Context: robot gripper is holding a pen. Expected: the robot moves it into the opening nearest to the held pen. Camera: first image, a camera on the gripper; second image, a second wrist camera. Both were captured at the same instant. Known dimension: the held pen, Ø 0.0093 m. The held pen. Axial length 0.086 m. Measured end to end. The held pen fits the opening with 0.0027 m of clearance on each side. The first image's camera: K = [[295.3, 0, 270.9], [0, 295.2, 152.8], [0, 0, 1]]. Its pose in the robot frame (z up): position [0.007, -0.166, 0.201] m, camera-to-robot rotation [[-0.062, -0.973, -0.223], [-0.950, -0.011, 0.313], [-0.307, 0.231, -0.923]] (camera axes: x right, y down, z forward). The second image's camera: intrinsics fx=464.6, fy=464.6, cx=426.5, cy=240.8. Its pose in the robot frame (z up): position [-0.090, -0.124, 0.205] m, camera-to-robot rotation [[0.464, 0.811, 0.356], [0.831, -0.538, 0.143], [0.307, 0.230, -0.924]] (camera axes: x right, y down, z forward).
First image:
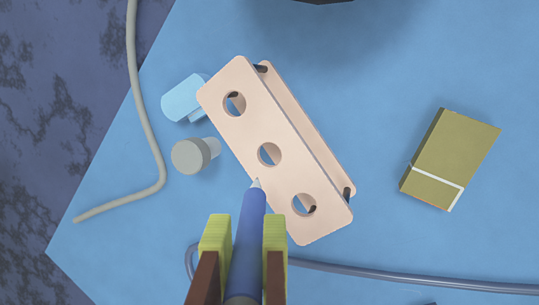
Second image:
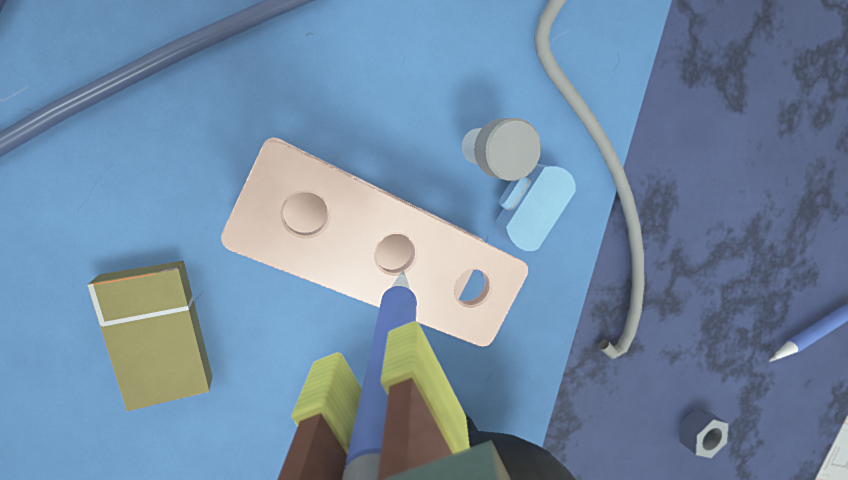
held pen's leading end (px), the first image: (257, 177)
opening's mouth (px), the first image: (268, 155)
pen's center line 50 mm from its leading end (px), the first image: (250, 238)
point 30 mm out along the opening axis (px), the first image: (248, 170)
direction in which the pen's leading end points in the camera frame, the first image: [0.00, -0.31, 0.95]
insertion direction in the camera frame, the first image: [0.31, -0.23, 0.92]
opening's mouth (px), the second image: (396, 254)
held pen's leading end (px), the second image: (402, 272)
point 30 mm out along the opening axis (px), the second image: (420, 279)
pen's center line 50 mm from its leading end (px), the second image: (390, 365)
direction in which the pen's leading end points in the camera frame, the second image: [0.00, -0.31, 0.95]
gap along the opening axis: 28 mm
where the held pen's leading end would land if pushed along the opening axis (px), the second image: (382, 249)
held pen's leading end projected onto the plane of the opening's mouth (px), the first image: (274, 162)
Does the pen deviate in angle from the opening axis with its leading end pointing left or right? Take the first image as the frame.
left
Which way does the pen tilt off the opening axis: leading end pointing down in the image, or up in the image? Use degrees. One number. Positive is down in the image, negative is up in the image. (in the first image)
-4
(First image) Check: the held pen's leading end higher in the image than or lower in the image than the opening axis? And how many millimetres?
lower, 4 mm
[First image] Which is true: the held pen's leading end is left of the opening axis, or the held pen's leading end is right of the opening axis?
right
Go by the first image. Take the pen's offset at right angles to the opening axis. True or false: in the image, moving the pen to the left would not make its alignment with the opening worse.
True
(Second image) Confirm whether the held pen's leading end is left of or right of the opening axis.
left
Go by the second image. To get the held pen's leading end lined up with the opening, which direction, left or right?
right
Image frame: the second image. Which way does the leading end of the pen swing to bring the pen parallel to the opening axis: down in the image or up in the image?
down
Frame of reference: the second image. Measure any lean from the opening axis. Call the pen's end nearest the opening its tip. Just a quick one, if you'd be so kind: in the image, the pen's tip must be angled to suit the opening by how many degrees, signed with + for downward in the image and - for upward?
+4°
